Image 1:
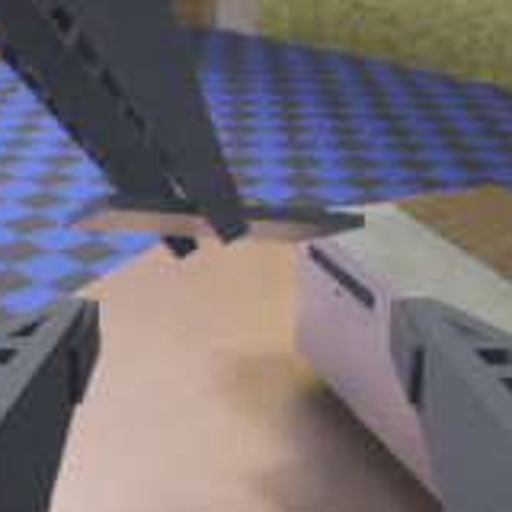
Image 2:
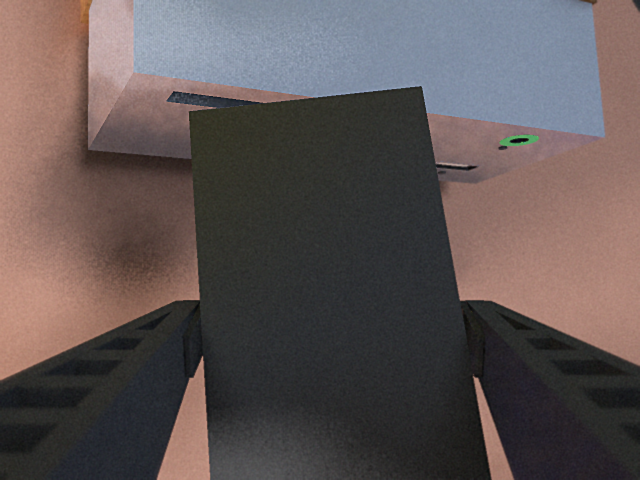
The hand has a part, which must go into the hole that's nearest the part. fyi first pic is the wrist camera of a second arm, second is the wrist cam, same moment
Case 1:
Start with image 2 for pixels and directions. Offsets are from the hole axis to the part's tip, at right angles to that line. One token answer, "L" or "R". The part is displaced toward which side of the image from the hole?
R
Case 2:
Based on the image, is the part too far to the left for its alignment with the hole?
No
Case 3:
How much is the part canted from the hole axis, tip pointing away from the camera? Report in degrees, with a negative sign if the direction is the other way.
10
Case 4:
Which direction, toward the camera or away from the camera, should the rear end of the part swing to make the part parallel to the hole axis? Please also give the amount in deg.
Away, 10°
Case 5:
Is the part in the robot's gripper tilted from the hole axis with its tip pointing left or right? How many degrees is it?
Left, 4°
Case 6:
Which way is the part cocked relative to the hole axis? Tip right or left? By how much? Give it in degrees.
Left, 4°
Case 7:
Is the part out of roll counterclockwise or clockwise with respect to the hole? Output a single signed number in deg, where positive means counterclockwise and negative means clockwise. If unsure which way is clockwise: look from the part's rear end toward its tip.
27
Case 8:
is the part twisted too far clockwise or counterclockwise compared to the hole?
counterclockwise
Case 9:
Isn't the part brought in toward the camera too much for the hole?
Yes
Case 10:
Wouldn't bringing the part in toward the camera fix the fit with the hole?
No
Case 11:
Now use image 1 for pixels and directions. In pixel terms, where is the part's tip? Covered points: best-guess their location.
(329, 229)
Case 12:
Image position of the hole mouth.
(339, 275)
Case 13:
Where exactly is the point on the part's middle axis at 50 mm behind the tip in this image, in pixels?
(160, 217)
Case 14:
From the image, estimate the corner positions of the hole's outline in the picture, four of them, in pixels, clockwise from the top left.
(309, 241), (374, 294), (373, 313), (308, 257)
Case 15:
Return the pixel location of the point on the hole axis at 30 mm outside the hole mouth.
(242, 290)
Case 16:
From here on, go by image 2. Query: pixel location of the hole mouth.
(276, 109)
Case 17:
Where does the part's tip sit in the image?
(306, 103)
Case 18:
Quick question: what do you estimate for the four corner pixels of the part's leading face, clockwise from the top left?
(188, 110), (421, 85), (419, 97), (193, 122)
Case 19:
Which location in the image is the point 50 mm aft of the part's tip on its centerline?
(341, 403)
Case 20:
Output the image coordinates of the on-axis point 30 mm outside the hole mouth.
(281, 268)
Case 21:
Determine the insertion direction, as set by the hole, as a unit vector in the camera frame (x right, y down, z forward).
[-0.04, -0.99, 0.15]
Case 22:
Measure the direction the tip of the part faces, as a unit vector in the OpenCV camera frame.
[-0.11, -0.94, 0.32]
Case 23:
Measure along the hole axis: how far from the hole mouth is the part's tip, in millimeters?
4 mm
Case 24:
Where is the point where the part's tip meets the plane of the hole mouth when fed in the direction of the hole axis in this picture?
(305, 82)
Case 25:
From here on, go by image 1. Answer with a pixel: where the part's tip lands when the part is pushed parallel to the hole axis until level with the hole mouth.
(341, 227)
